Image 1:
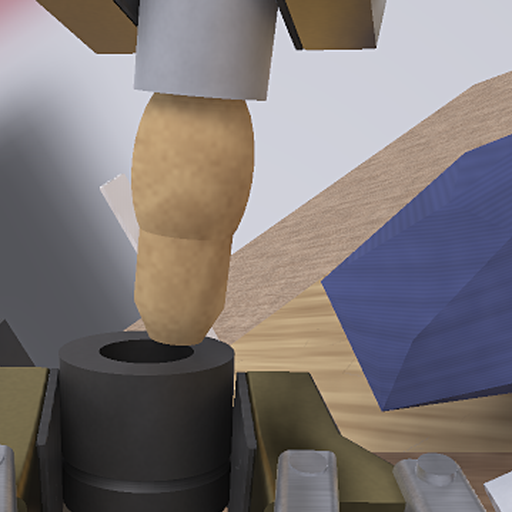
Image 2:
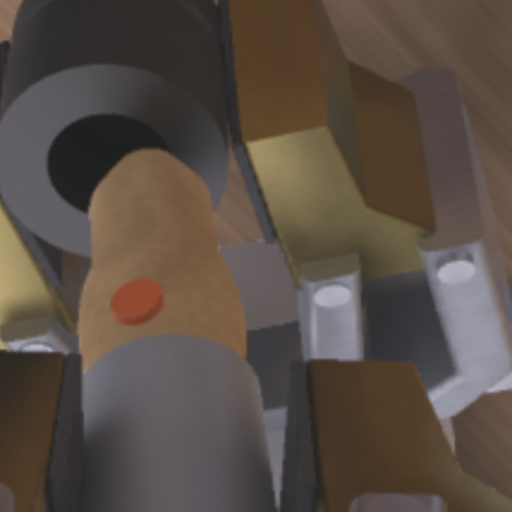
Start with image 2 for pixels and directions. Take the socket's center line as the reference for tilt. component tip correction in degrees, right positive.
5
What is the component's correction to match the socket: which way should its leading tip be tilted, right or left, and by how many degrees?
Right, 5 degrees
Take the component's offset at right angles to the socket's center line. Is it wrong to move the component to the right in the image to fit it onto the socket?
Yes
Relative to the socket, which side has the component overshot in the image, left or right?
Right
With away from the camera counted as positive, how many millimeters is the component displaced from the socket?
-1 mm
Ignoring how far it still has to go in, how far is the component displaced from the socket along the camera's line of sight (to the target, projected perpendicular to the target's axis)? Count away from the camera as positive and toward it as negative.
-1 mm
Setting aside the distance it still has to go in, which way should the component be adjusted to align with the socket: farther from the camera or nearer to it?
Farther
